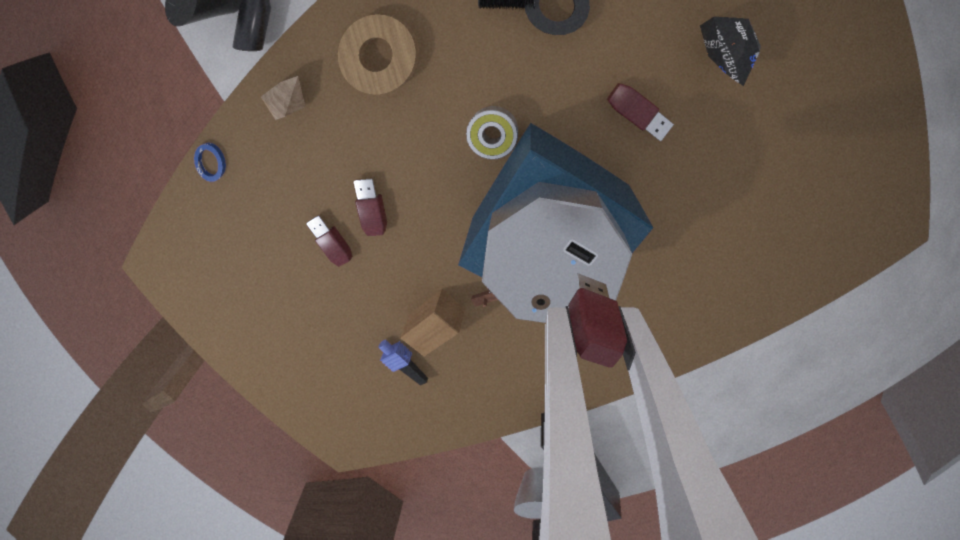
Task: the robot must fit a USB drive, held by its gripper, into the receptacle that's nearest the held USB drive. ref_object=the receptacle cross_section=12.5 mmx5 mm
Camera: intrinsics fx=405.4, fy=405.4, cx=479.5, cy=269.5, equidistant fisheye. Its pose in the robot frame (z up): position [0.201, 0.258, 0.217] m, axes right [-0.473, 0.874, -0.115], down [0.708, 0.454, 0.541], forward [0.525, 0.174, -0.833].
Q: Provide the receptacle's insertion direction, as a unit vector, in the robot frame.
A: [0.00, 0.00, -1.00]
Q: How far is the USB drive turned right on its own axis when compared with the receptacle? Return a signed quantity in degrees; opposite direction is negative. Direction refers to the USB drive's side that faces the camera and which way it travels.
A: -8.6
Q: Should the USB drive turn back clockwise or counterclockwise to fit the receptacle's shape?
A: clockwise
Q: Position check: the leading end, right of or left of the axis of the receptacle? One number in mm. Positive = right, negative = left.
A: +1
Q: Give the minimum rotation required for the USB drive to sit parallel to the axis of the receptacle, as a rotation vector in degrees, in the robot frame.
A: [0, 0, 0]
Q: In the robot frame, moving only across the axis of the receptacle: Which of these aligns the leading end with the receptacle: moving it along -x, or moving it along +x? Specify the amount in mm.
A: +x, 2 mm
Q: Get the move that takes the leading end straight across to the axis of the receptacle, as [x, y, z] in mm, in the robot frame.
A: [1.5, 0.0, 0.0]
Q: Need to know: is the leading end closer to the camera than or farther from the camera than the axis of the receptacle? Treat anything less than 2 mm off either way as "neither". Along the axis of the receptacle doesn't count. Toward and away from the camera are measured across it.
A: neither
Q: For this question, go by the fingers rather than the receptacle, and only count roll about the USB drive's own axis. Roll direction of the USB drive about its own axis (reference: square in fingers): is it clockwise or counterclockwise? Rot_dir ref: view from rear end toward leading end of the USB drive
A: Clockwise
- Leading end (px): [589, 283]
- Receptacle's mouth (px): [580, 252]
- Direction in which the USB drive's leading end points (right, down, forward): [0.11, -0.54, 0.83]
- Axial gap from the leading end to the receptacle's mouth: 23 mm
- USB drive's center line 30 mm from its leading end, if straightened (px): [599, 340]
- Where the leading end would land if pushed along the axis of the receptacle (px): [582, 250]
